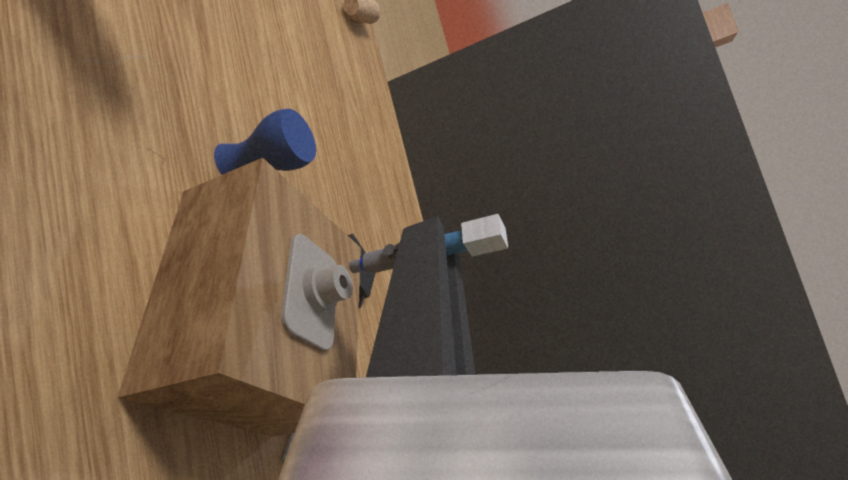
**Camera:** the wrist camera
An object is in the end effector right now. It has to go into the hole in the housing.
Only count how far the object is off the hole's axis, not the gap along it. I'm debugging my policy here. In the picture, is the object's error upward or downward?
Upward

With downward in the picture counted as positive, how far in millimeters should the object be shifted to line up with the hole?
+4.1 mm

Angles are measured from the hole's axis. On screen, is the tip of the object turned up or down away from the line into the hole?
up

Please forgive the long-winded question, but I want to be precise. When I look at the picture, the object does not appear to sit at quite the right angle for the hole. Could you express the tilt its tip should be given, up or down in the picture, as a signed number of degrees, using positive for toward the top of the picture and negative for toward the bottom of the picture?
-3°

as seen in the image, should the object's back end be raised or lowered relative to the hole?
it should be raised.
